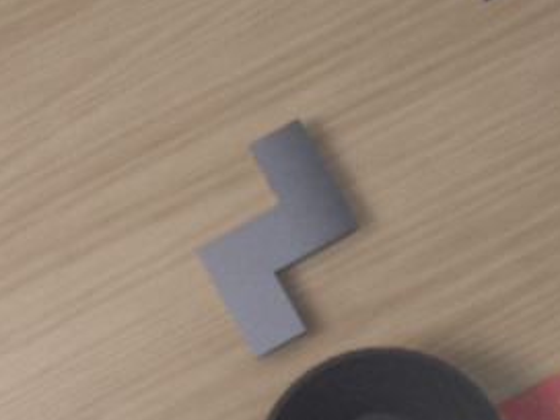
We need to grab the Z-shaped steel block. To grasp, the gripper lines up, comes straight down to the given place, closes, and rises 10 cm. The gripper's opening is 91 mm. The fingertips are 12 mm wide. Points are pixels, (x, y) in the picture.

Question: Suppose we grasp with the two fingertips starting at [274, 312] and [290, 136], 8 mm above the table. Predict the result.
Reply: A finger hits the Z-shaped steel block on the way in.
